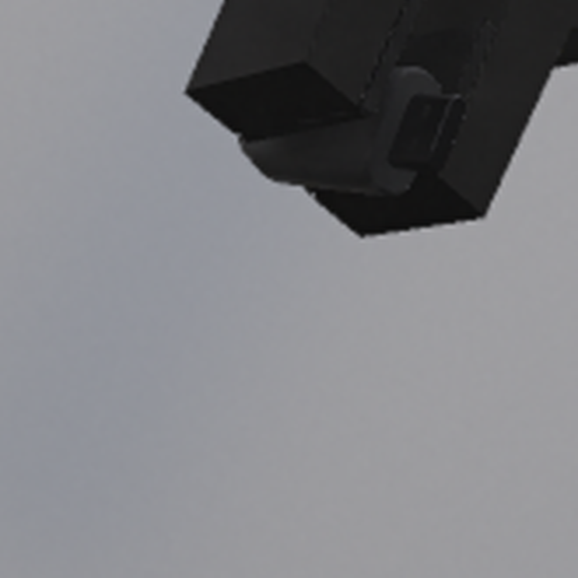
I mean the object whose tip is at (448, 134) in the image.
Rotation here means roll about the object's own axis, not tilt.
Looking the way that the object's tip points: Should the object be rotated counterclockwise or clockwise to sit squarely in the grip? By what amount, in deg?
Counterclockwise, 10°
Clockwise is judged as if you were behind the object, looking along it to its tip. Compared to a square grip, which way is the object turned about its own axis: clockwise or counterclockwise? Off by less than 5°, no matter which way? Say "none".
Clockwise
